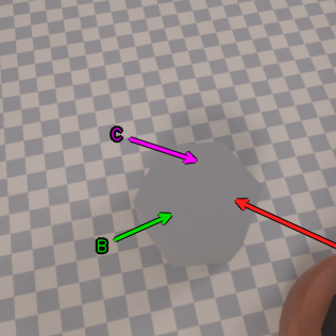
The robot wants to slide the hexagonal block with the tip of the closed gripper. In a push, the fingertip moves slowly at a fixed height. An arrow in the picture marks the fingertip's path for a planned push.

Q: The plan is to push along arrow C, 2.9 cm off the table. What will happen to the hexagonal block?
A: It slides, and turns clockwise by about 25° (seen from above).
